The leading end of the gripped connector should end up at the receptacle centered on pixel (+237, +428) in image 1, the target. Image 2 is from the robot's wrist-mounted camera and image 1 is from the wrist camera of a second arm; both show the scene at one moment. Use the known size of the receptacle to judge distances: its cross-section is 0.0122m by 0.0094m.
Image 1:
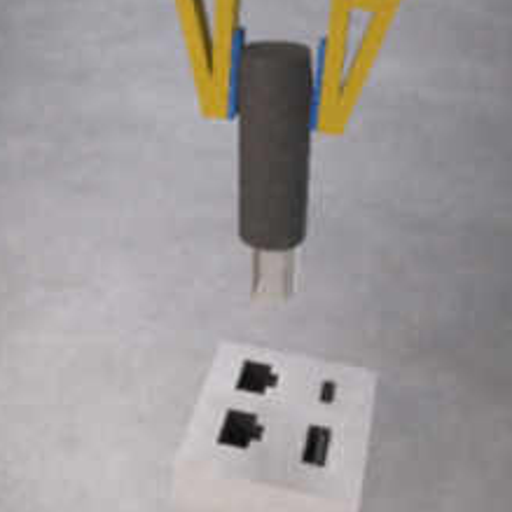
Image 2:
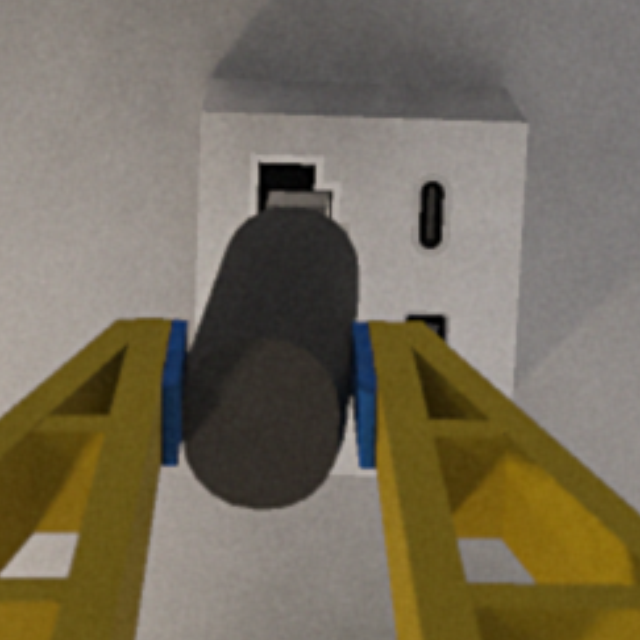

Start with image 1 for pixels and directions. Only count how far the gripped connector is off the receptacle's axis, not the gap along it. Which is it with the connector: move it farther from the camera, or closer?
Move it closer to the camera, 21.3 mm.
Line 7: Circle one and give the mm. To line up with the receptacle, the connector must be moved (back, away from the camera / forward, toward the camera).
Forward, toward the camera, 21.3 mm
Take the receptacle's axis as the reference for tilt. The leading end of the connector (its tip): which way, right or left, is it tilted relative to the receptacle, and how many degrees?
Right, 4°
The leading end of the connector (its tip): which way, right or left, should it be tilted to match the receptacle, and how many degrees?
Left, 4°
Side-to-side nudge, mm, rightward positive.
-4.1 mm
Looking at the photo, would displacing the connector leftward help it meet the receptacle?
Yes
